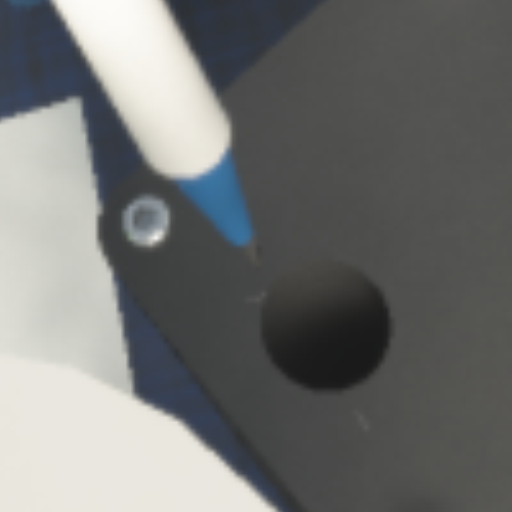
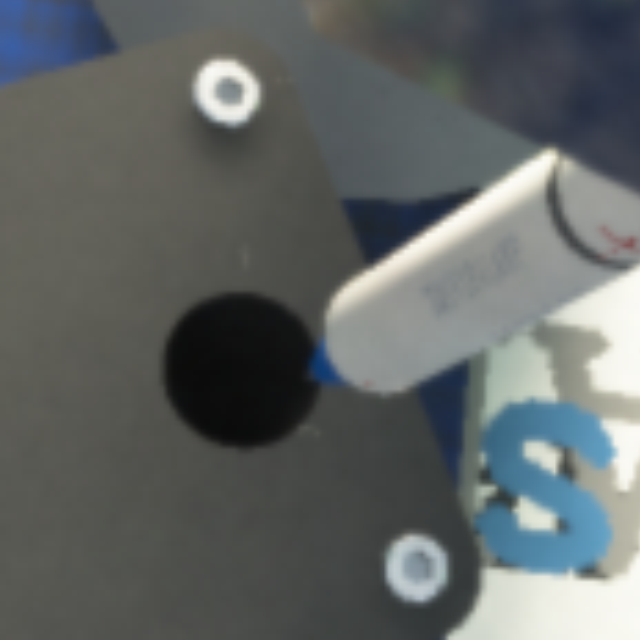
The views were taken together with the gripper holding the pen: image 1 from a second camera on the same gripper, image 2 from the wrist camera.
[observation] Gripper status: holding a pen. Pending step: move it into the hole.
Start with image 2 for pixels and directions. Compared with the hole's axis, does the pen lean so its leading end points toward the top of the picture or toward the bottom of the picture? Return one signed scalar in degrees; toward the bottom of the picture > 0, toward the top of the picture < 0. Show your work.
Leading end at (311, 376)
50 mm back along its center line: (536, 244)
If it were straight, that would be at (560, 179)
The difference has a component of 66.9 px toward the bottom of the picture
At about 16.77 px/mm, that's 66.9 / 16.77 = 4.0 mm
Its rear end leans asin(4.0 / 50) = 5° that way, so its leading end points toward the top of the picture
=> -5
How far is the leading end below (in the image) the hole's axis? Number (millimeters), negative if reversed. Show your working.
Leading end at (311, 376), hole at (242, 369)
Gap along the axis ≈ 8.4 mm
Pushed straight in, it lands at (279, 402)
Its miss has a component of 27.5 px toward the bottom of the picture
Scale that way ≈ 13.37 px/mm
Offset = 27.5 / 13.37 = 2.1 mm
=> 2.1
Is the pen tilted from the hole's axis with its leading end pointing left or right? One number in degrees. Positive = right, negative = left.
1
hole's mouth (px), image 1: (324, 323)
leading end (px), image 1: (257, 263)
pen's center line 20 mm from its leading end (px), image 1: (179, 124)
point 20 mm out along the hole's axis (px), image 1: (250, 208)
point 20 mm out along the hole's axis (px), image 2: (321, 302)
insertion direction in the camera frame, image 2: [-0.48, 0.30, 0.82]
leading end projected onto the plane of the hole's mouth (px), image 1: (287, 310)
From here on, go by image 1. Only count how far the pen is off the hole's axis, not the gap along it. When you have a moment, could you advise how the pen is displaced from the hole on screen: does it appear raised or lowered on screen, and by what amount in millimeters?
Raised, 2.1 mm
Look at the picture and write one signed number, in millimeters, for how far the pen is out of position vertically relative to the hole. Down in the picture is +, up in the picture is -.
-2.1 mm
